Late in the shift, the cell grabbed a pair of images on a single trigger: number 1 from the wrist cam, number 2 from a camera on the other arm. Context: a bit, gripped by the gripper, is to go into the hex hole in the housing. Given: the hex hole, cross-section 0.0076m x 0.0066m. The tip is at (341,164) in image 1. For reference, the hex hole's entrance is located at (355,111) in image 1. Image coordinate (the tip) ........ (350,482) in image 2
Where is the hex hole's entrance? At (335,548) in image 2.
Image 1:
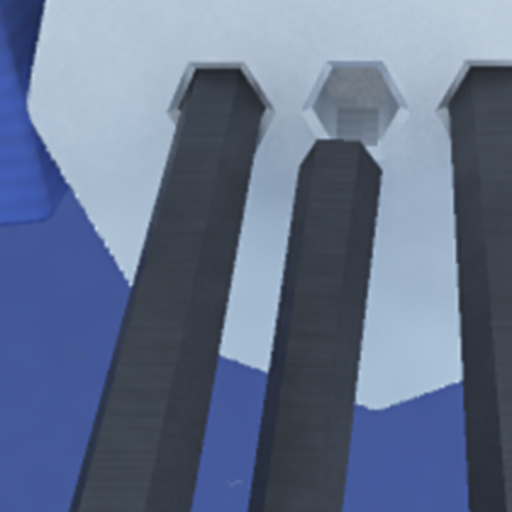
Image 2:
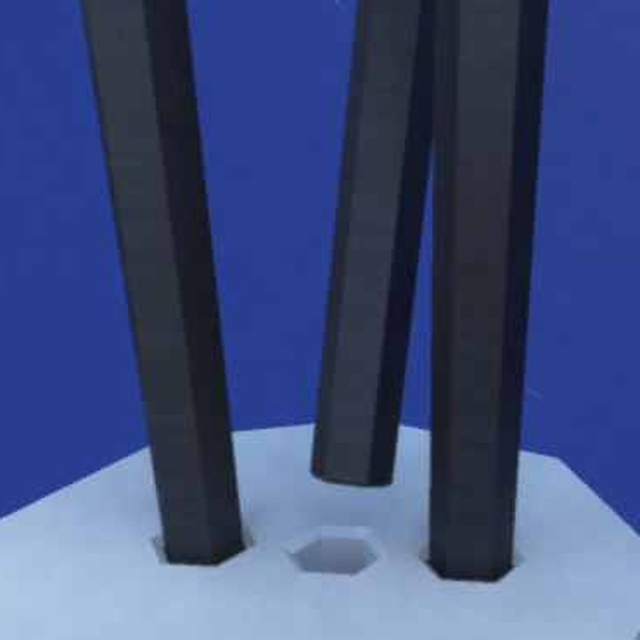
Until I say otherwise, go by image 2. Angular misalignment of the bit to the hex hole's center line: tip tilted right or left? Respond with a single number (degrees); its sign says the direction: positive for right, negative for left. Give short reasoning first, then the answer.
Tip at (350,482)
30 mm back along its center line: (391,105)
If it were straight, that would be at (335,82)
The difference has a component of 60.2 px right
At about 13.66 px/mm, that's 60.2 / 13.66 = 4.4 mm
Its tail end leans asin(4.4 / 30) = 8° that way, so its tip points left
Final answer: -8
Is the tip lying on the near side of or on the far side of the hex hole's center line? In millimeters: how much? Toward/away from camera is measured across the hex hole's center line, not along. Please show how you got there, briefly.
Image 2: tip at (350,482), hex hole at (335,548)
Image 1: tip at (341,164), hex hole at (355,111)
Let g be the gap along the axis, d the offset away from image 2's camera, and s the offset to the right in image 2
s ≈ 1.5 mm
In image 2 it looks 5.5 mm out along the axis: 0.87 g + 0.49 d - 0.01 s = 5.5
In image 1 it looks 4.1 mm out along the axis: 0.38 g + 0.89 d + 0.26 s = 4.1
Solving: g = 5.3 mm, d = 1.9 mm
Final answer: far side, 1.9 mm
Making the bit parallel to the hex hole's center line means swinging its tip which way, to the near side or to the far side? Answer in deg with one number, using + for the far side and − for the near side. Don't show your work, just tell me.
19
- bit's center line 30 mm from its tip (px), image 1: (300,469)
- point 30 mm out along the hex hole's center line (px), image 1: (343,293)
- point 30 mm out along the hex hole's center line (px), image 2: (317,170)
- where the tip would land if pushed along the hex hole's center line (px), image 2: (352,537)
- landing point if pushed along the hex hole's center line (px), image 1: (343,136)
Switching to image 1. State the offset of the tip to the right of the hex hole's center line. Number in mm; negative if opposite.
-0.9
